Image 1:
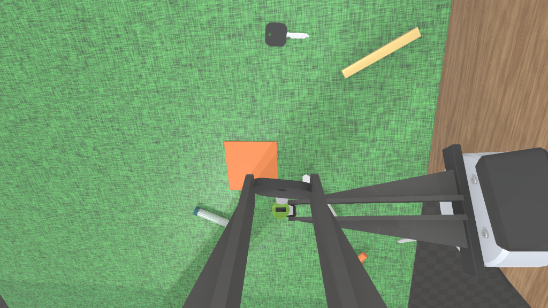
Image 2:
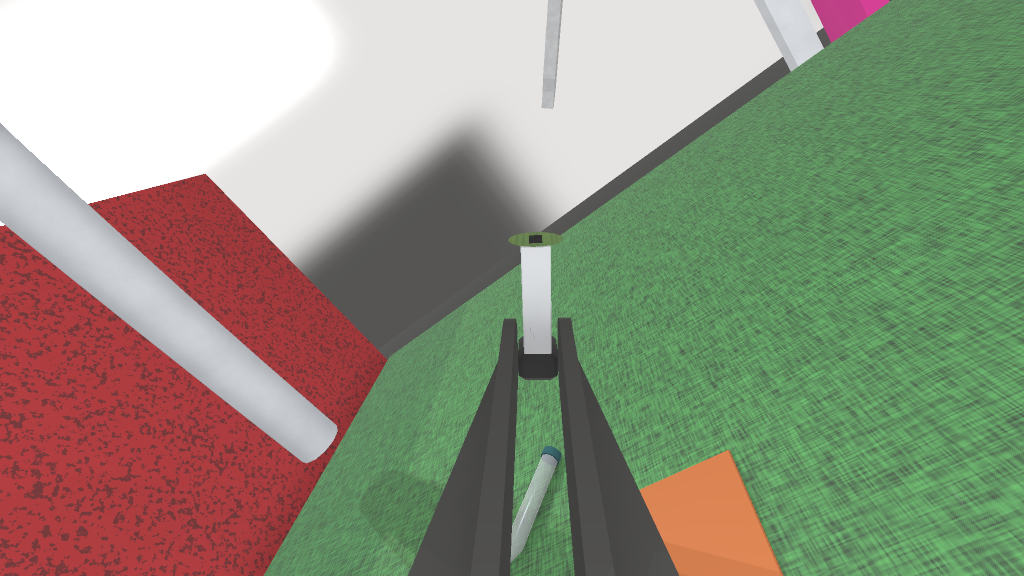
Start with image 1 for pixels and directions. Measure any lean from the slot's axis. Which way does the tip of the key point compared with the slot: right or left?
Left

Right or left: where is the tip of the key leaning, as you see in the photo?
left

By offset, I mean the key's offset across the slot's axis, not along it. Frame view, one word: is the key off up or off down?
up

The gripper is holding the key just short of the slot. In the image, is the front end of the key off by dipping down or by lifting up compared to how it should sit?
down

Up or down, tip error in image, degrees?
Down 4.9°

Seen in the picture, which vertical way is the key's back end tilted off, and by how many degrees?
Up, 4.9°

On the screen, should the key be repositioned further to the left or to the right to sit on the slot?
It should be repositioned further to the left.

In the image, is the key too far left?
No
